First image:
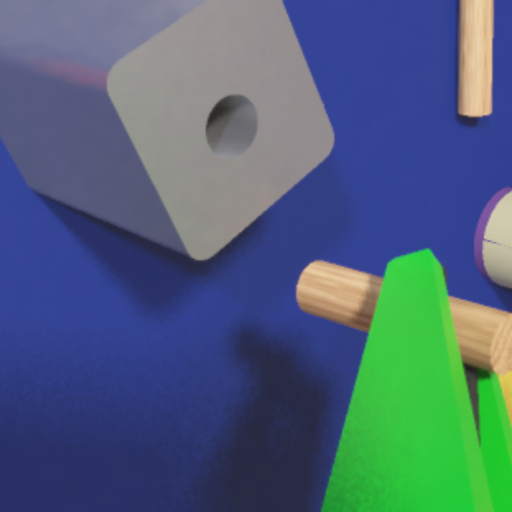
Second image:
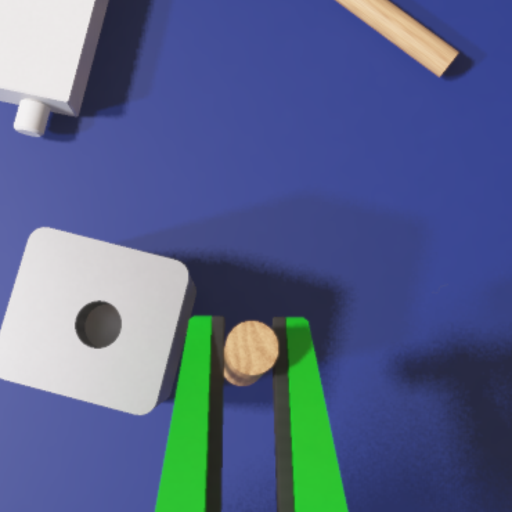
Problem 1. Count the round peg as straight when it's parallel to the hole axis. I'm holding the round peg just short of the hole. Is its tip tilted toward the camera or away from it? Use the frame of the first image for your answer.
Toward the camera.
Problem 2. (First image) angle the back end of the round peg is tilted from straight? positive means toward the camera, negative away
-3°
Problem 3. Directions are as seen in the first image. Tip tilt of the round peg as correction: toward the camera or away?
As correction, the tip should be tilted 3° away from the camera.
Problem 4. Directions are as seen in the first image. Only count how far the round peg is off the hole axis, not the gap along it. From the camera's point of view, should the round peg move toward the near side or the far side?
Toward the near side.
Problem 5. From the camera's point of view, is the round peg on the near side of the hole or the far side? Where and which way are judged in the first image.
The far side.
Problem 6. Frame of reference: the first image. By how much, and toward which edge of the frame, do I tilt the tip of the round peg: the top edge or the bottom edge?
4° toward the top edge
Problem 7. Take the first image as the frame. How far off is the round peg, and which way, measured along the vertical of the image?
15.3 mm toward the bottom
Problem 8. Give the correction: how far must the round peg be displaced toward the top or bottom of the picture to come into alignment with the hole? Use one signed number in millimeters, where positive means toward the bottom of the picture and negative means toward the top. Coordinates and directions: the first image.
-15.3 mm
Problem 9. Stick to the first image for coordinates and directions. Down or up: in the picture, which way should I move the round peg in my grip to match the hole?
up
